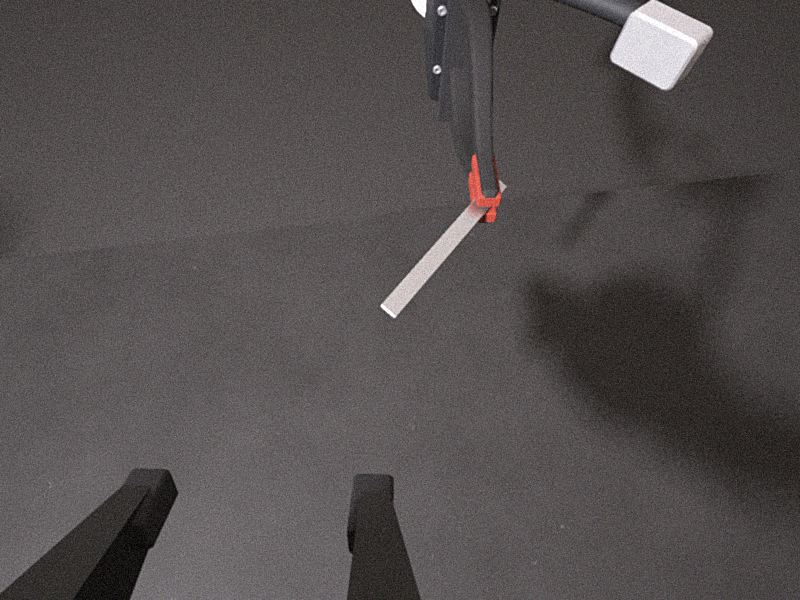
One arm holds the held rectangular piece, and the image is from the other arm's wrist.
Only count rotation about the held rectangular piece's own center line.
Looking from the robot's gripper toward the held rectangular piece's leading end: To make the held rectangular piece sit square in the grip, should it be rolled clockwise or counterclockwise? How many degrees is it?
18.9 deg clockwise
